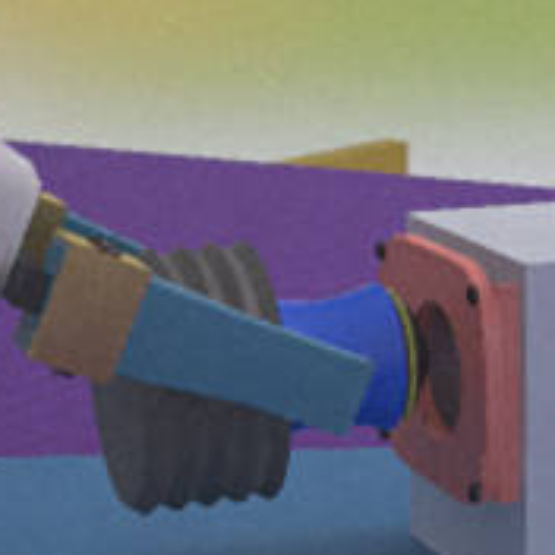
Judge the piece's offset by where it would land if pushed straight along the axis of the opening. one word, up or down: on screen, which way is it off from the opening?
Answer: up
